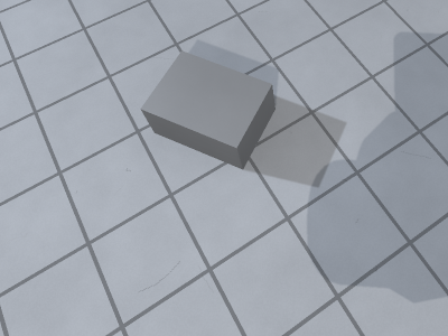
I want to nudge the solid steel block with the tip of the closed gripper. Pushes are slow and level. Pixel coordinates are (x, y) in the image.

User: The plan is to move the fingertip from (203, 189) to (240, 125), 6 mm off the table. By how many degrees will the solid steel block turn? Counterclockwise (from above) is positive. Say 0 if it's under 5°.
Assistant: 36
